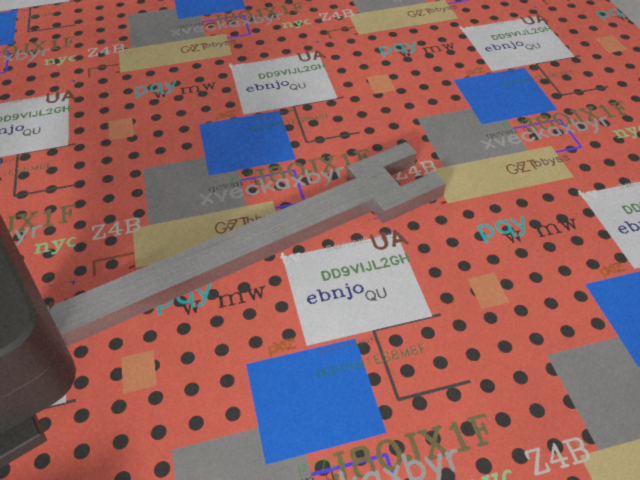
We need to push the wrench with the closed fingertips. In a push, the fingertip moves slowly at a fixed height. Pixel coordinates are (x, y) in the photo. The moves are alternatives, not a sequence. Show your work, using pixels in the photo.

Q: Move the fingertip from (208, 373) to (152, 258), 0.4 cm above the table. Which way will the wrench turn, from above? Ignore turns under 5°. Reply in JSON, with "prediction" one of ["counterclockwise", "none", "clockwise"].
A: Center of mass: (275, 233)
Looking along the push, its line passes 5.9 cm left of the center of mass.
Pushing on the left turns it clockwise.
Answer: {"prediction": "clockwise"}

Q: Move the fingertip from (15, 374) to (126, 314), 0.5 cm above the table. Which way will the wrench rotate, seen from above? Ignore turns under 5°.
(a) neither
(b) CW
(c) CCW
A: Center of mass: (275, 233)
The line of the push goes through the center of mass.
That leaves almost no lever to turn it.
Answer: a

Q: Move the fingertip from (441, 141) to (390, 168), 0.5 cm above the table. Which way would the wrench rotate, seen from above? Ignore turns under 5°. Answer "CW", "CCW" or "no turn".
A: Center of mass: (275, 233)
Looking along the push, its line passes 0.2 cm right of the center of mass.
That leaves almost no lever to turn it.
Answer: no turn
